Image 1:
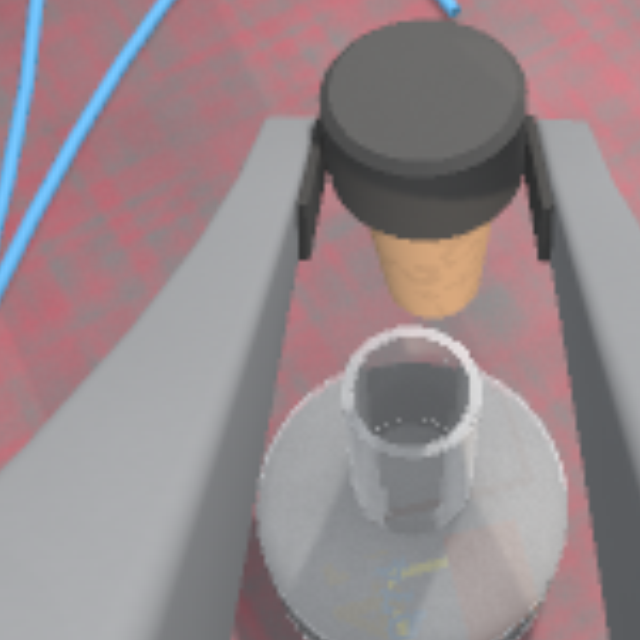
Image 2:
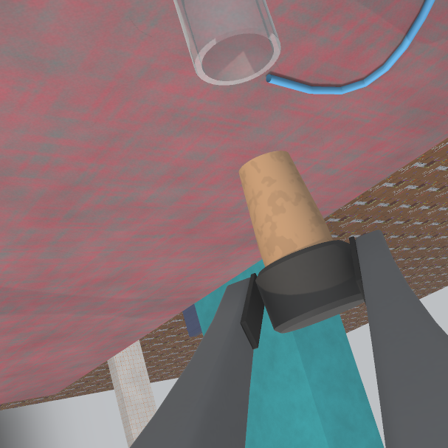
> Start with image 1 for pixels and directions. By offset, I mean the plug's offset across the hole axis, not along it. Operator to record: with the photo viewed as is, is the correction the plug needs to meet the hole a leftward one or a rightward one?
Leftward

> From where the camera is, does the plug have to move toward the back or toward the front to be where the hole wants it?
front

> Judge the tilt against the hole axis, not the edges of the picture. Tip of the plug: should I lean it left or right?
Left.

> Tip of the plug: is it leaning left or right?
Right.

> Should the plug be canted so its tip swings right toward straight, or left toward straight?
Left

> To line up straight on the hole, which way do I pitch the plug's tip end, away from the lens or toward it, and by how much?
Away from the lens, 6°

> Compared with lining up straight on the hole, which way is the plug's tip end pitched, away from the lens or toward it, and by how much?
Toward the lens, 6°

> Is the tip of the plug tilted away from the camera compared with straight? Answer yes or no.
no
